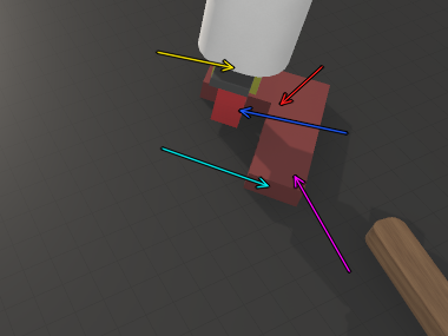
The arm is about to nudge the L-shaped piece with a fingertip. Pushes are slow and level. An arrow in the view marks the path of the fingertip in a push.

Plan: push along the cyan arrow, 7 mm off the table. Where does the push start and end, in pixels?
From (162, 148) to (267, 185)

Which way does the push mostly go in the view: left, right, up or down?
right

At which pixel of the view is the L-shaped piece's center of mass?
(271, 116)

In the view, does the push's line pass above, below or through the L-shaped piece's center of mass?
Below it

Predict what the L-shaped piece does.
It slides, and turns counterclockwise by about 15° (seen from above).
